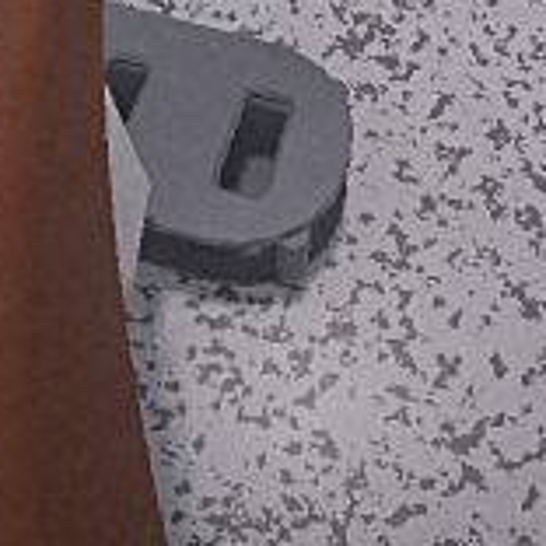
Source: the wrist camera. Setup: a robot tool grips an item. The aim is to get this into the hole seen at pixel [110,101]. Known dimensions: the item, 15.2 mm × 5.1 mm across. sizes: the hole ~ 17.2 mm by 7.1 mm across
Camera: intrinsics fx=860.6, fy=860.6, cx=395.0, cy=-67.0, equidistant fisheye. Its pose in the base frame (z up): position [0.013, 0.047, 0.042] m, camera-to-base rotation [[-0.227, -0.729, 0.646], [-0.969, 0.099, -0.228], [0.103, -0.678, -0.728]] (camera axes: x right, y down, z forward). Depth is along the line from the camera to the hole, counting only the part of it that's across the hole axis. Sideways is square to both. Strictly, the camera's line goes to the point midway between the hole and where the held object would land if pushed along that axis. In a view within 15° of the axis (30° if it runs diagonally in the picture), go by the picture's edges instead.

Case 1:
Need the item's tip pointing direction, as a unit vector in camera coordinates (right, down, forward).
[0.00, 0.72, 0.69]
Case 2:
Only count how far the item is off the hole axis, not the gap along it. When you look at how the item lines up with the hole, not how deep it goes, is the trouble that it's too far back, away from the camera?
No
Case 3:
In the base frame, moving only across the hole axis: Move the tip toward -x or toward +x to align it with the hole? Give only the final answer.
+x
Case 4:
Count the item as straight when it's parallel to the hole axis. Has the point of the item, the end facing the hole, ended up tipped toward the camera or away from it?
Toward the camera
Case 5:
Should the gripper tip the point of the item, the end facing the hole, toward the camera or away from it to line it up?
Away from it
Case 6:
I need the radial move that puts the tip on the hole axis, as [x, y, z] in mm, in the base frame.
[25.6, 2.0, 0.0]
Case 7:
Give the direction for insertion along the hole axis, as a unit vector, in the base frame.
[0.00, 0.00, -1.00]
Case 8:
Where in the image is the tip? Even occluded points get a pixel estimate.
[124, 231]
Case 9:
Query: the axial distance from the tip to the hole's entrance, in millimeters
7.6
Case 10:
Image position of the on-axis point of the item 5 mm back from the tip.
[114, 214]
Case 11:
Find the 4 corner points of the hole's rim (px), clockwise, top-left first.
[110, 53], [150, 64], [110, 154], [68, 140]
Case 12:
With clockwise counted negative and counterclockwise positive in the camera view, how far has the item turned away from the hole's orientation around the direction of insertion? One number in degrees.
+11°
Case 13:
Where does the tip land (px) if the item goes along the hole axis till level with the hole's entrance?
[133, 252]
